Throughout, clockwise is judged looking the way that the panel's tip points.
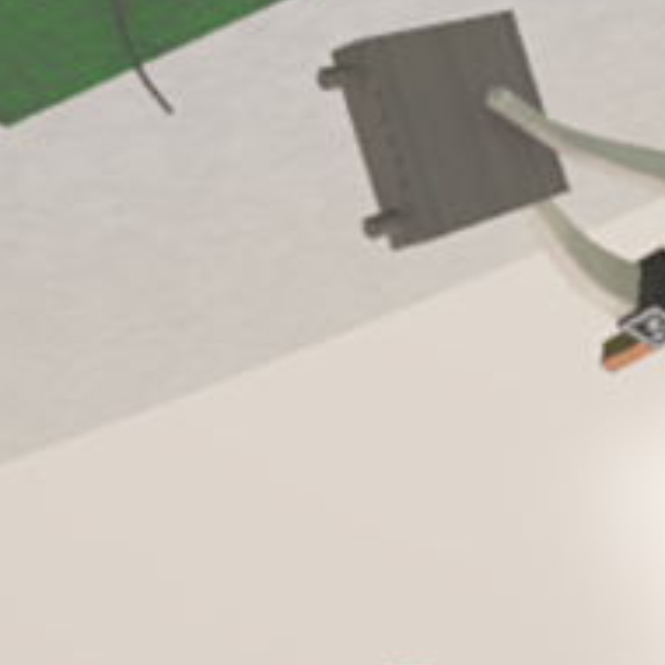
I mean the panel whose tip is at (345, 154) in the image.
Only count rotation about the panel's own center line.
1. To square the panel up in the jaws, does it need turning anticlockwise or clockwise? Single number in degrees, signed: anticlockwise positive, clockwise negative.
-13
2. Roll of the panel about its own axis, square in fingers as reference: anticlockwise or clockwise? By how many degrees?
13° anticlockwise
